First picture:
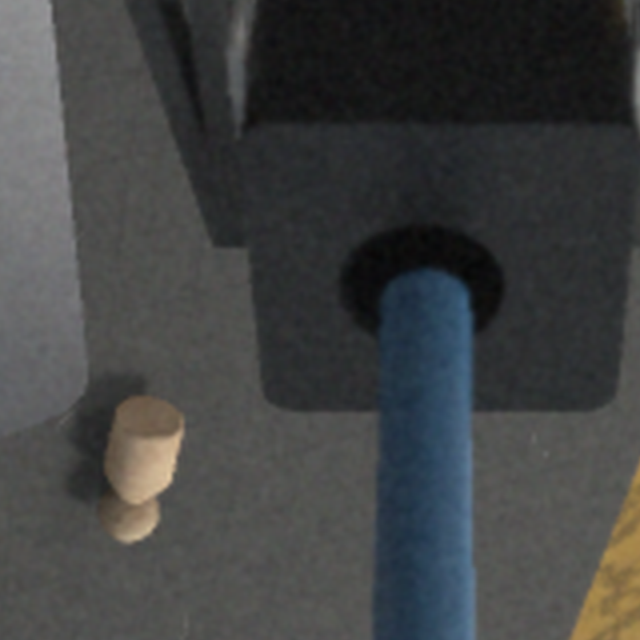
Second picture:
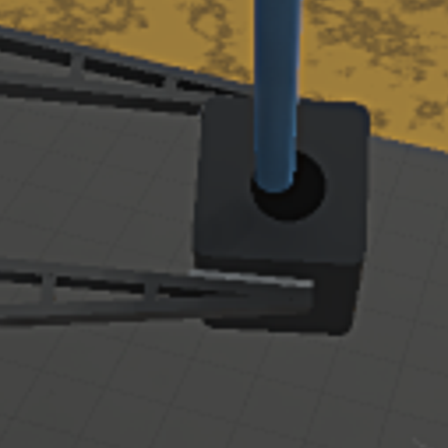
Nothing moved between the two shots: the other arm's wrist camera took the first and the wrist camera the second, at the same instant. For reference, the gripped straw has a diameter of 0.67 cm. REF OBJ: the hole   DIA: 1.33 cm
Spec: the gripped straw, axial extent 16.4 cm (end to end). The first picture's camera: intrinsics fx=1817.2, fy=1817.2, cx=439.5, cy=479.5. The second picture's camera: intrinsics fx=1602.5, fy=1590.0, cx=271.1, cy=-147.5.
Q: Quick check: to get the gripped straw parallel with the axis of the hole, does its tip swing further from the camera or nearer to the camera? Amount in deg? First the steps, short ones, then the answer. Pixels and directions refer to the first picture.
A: If it were straight, the gripped straw would be seen about 43° from end-on
It's seen about 43° from end-on
Its tail end leans 43 - 43 = 0°
Answer: 0°

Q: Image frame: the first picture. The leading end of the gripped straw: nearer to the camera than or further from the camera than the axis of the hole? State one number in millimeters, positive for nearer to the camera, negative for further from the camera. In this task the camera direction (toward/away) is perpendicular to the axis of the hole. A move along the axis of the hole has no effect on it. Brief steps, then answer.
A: The first picture: tip at [425, 303], hole at [421, 289]
The second picture: tip at [274, 174], hole at [288, 185]
Let g be the gap along the axis, d the offset away from the first picture's camera, and s the offset to the right in the first picture
s ≈ 0.3 mm
In the first picture it looks 1.1 mm out along the axis: 0.67 g + 0.74 d = 1.1
In the second picture it looks -2.5 mm across the axis (right is positive): 1.0 d + 0.03 s = -2.5
Solving: g = 4.4 mm, d = -2.5 mm
Answer: 2.5
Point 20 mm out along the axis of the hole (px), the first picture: [419, 477]
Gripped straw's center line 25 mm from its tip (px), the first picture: [423, 556]
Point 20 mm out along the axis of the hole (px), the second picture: [289, 145]
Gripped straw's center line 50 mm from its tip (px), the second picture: [276, 58]
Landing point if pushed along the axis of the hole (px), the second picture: [274, 182]
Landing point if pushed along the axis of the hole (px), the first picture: [425, 265]
